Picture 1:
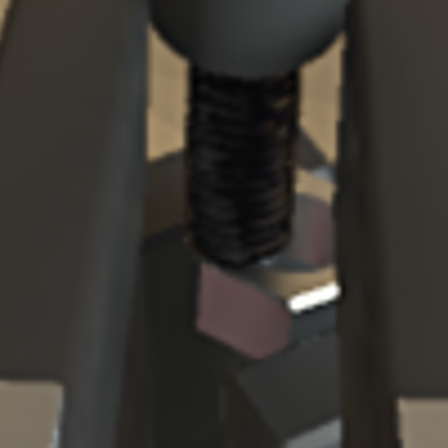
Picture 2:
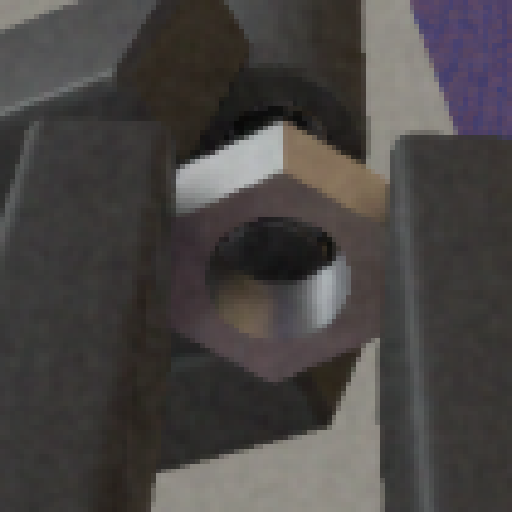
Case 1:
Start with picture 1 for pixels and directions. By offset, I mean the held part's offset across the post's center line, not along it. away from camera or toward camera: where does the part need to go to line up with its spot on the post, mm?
toward camera, 2.8 mm
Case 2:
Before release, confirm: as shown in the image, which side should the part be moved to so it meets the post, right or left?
Left
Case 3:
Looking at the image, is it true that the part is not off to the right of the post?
No
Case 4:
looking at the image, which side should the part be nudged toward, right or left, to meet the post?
left
